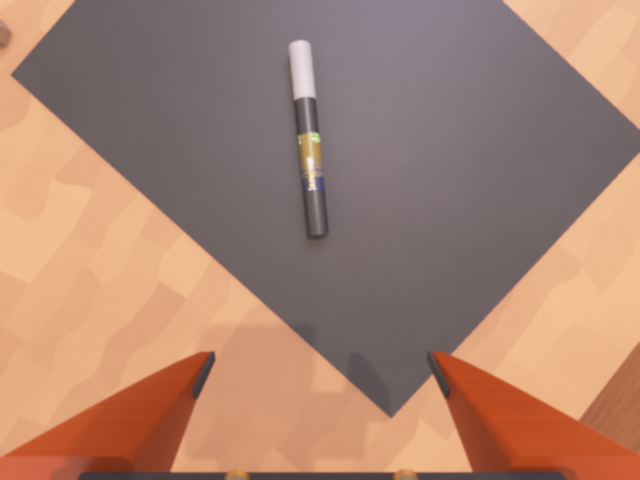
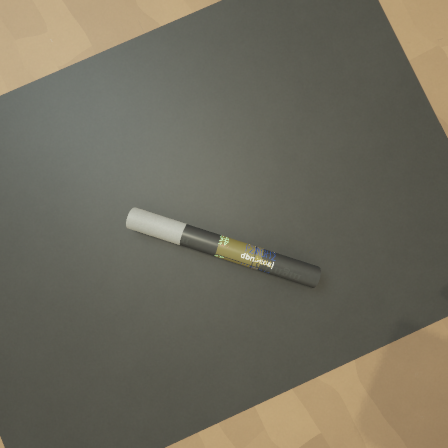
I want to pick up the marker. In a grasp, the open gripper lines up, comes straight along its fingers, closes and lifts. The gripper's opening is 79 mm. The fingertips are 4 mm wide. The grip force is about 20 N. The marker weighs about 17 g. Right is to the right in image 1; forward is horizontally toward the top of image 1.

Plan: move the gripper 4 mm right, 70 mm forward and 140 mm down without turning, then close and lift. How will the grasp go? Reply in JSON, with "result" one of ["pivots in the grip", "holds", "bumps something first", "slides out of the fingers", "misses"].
{"result": "holds"}

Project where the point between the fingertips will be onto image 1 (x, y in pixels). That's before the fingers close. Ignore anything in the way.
(326, 199)
